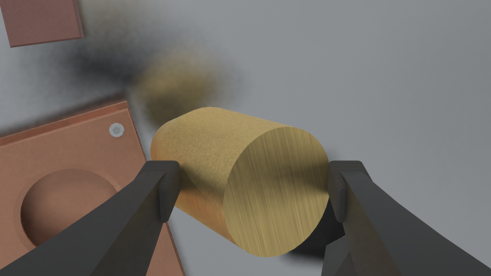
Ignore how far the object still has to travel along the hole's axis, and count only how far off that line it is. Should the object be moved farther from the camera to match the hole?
Yes
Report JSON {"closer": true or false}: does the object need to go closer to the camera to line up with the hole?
{"closer": false}
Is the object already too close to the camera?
Yes
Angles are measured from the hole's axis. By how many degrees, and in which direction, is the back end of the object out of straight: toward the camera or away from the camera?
2°, toward the camera
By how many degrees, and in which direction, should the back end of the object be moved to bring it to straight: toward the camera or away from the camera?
2°, away from the camera
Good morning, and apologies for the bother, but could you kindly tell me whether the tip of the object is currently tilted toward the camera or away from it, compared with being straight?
Away
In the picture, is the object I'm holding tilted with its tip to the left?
Yes
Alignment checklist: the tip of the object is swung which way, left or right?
left
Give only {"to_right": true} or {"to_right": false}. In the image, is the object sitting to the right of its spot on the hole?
{"to_right": true}
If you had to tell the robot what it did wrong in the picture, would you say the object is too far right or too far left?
I'd say it's too far right.
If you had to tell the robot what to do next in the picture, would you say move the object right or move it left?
I'd say move it left.
